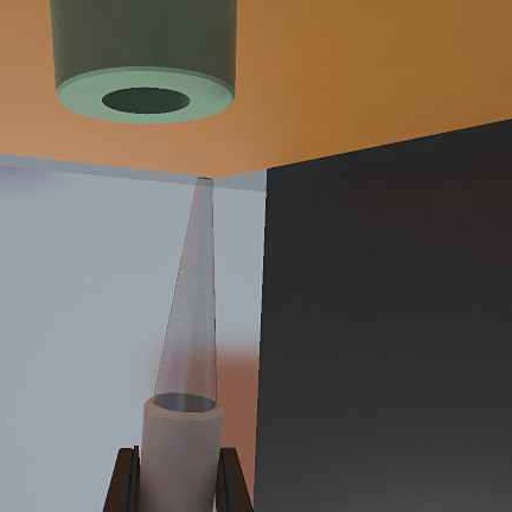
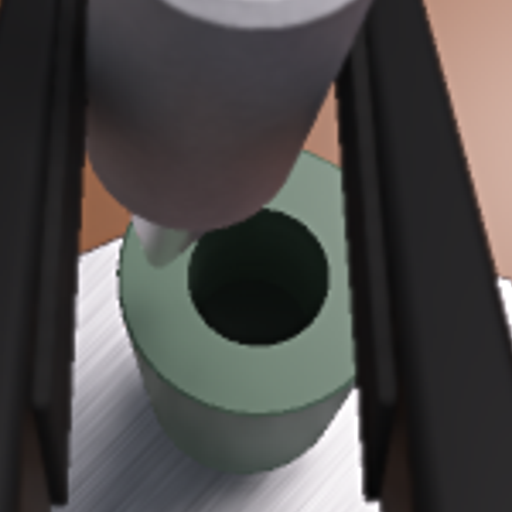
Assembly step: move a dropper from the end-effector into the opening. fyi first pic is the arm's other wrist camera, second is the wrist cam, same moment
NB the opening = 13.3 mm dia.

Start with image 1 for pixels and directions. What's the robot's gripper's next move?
Swing the dropper's tail end 5° to the right, pivoting on its leading end. Shift the dropper 8.9 mm to the left. Then slide it straight in.
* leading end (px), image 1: [205, 178]
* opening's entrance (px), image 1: [146, 101]
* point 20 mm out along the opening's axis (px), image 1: [149, 243]
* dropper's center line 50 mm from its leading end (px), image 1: [178, 469]
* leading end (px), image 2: [159, 255]
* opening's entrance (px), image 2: [258, 276]
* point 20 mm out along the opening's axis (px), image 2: [264, 231]
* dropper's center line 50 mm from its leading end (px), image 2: [207, 62]
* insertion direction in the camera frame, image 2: [0.00, 0.42, 0.91]
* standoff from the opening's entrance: 10.5 mm
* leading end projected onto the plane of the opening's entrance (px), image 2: [163, 277]
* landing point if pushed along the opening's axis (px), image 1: [205, 101]

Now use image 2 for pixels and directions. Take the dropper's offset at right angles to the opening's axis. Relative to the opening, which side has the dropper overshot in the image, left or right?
Left

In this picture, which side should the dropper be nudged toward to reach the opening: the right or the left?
It should be nudged toward the right.
